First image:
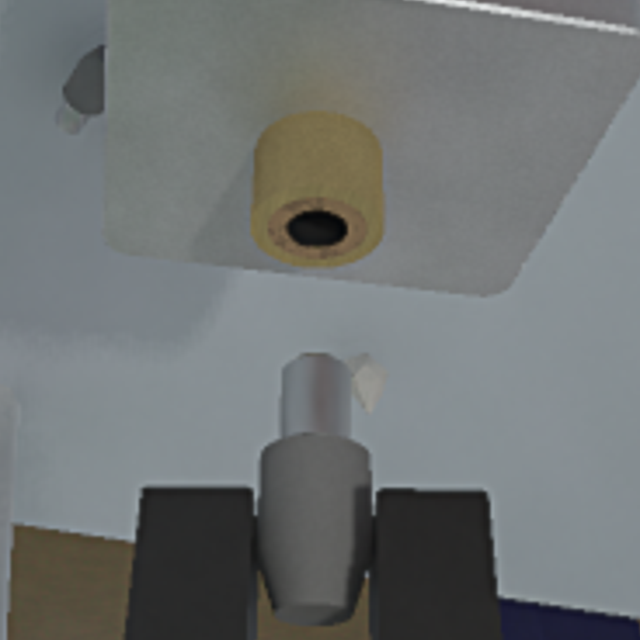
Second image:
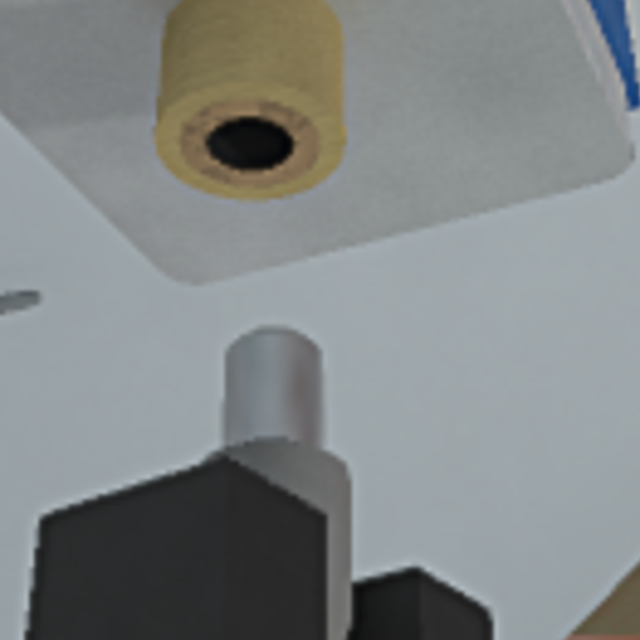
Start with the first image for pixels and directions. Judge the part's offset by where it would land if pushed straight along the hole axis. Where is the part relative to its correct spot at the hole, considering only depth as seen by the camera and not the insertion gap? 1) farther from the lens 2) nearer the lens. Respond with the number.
2
